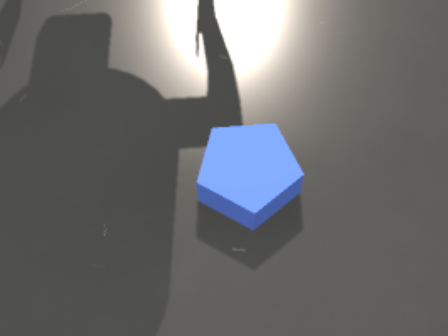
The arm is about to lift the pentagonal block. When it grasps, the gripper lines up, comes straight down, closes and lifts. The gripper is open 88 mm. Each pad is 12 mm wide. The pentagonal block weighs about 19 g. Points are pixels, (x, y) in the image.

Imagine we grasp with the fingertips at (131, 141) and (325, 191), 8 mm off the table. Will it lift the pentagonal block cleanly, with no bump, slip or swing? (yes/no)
yes
